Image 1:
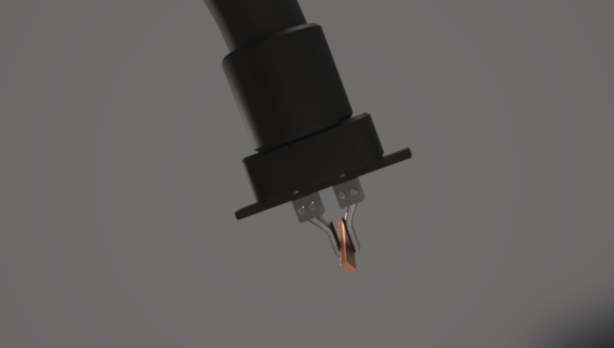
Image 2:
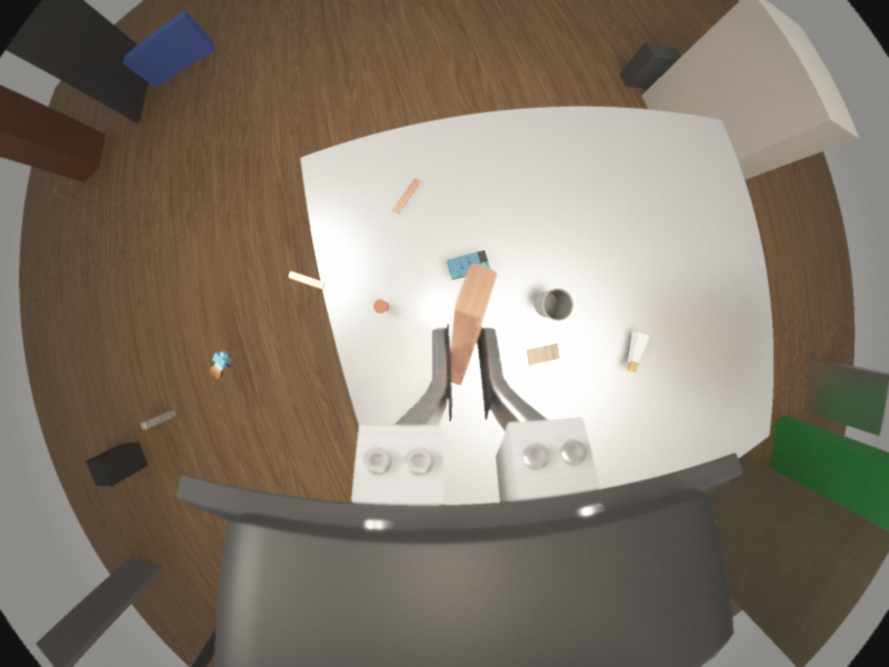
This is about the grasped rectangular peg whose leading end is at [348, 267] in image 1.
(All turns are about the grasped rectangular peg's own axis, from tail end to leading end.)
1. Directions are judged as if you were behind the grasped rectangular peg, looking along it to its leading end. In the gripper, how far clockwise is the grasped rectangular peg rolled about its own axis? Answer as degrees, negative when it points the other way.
+22
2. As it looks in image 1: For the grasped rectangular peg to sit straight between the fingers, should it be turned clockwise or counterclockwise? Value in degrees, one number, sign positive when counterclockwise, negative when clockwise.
-22
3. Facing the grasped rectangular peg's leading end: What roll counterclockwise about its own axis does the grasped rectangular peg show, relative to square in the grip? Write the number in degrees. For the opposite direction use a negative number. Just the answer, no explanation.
+22
